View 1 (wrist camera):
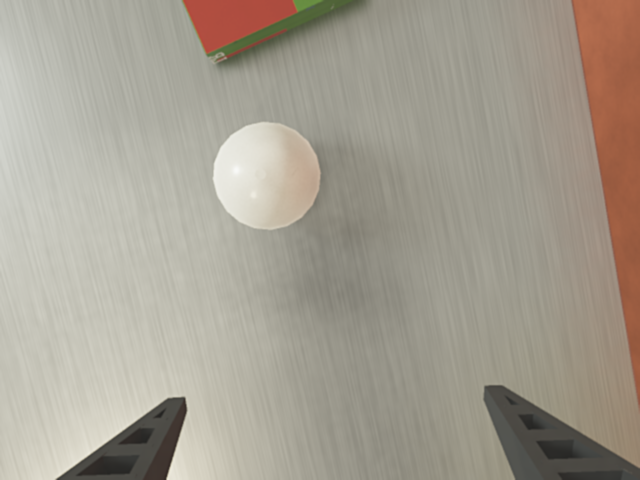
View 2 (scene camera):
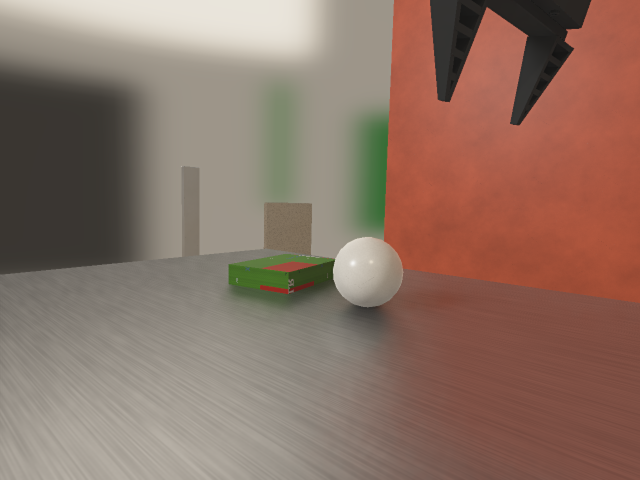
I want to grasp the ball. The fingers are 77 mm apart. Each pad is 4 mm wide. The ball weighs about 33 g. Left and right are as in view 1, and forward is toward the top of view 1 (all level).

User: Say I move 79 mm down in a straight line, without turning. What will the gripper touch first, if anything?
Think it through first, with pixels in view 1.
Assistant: Path of the gripper's tip: [334, 398] to [331, 320]
Height above the table: 123 mm to 44 mm
Nothing is in the way.
Answer: Nothing
